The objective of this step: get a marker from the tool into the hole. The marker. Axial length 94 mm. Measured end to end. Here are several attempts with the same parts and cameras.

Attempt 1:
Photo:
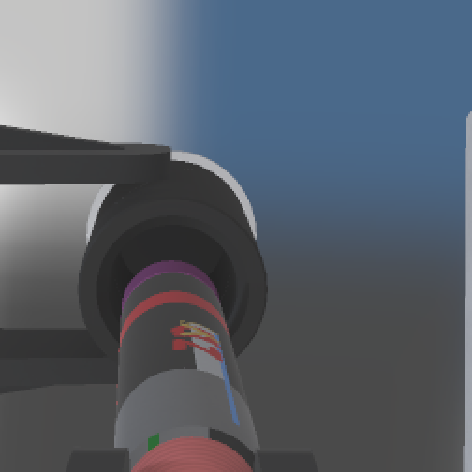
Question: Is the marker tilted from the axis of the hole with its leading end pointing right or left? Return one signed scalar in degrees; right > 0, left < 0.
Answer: -1
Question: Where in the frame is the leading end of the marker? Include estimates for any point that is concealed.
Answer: (170, 307)
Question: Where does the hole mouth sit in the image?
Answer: (172, 290)
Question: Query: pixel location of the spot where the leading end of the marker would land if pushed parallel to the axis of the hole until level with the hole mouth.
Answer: (170, 303)

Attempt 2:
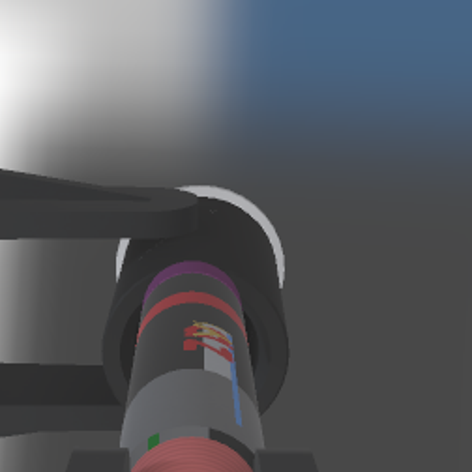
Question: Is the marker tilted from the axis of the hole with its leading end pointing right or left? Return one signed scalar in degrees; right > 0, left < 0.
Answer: -1
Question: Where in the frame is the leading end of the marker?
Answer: (192, 307)
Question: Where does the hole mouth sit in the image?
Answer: (195, 354)
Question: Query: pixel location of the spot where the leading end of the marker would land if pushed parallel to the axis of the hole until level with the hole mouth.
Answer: (192, 302)

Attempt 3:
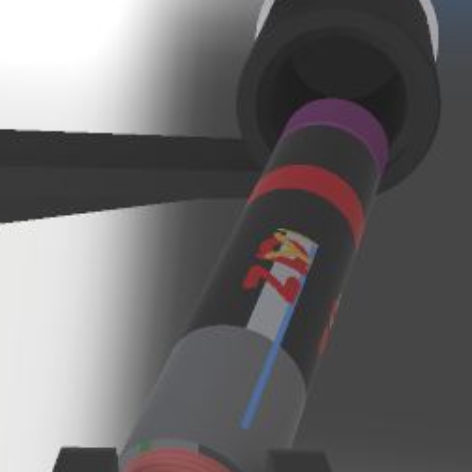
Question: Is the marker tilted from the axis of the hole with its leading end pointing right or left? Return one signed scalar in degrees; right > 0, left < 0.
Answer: 7
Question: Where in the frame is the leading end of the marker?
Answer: (336, 143)
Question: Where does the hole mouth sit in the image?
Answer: (336, 107)
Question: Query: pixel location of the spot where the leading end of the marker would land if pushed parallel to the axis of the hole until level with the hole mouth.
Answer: (337, 136)
